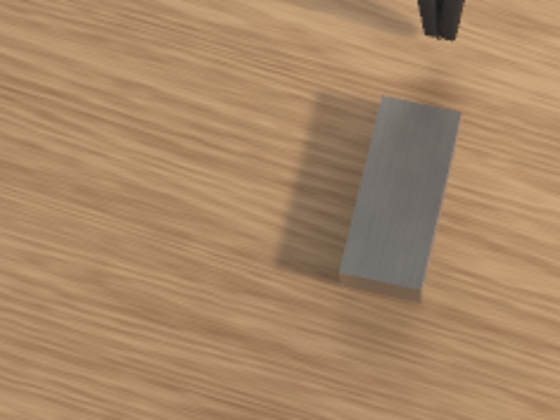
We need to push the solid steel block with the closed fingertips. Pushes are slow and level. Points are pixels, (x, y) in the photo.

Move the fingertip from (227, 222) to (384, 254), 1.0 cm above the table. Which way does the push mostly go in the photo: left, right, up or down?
right

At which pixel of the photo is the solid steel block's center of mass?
(401, 199)

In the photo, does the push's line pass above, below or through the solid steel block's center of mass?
Below it

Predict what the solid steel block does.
It slides, and turns counterclockwise by about 25° (seen from above).
